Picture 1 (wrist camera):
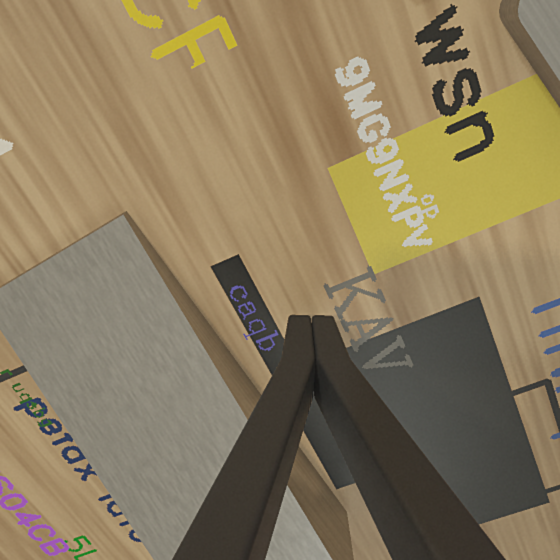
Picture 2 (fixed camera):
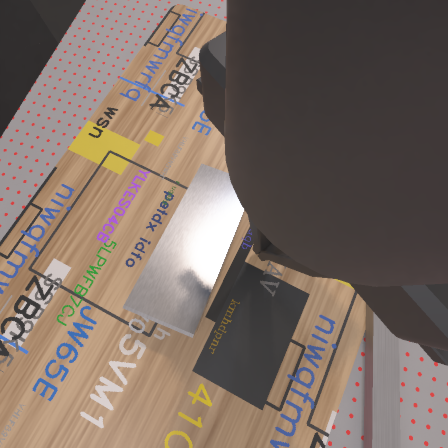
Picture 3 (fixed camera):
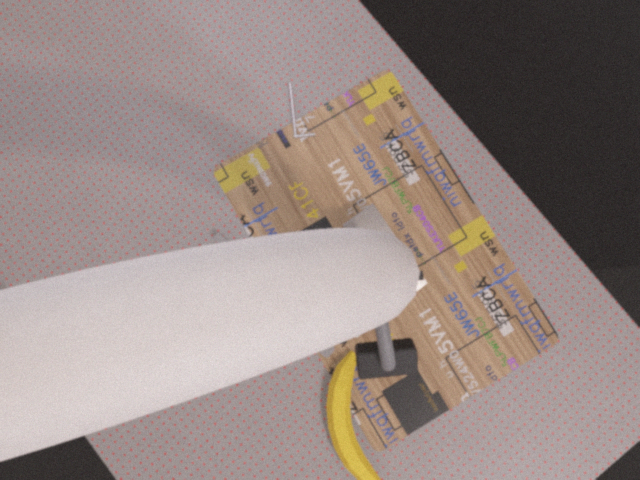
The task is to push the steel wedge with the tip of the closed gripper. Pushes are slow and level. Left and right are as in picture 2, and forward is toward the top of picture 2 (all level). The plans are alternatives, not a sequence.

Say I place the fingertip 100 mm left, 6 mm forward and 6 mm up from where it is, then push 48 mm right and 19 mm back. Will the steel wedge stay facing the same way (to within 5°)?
No

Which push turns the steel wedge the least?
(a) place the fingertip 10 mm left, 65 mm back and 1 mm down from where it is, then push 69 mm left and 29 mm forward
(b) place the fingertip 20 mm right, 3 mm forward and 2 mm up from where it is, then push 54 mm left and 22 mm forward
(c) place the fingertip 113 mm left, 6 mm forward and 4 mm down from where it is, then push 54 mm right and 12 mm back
(c)

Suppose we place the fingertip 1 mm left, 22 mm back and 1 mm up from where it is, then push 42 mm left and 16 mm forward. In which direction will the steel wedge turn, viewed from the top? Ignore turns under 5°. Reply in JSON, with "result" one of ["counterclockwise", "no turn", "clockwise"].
{"result": "counterclockwise"}
